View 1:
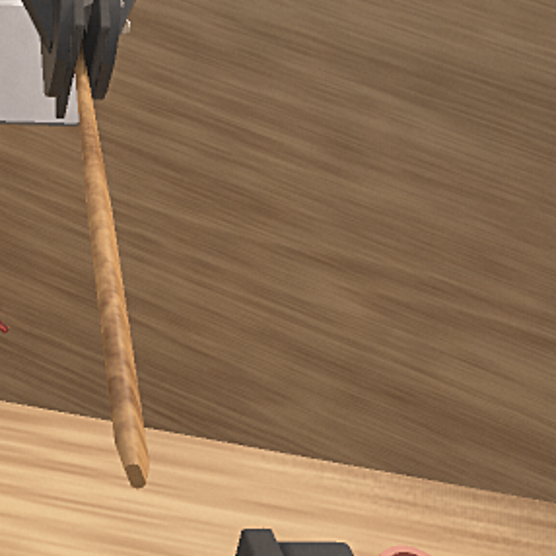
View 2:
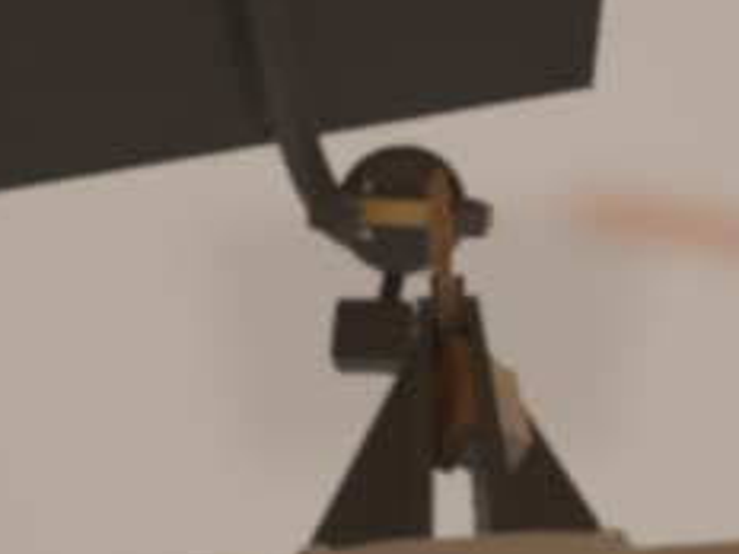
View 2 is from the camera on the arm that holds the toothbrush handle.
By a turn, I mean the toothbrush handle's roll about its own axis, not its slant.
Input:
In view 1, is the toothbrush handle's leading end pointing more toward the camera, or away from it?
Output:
Toward
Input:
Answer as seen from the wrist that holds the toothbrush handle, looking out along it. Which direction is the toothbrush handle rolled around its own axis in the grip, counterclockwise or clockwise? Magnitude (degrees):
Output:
Clockwise, 26°
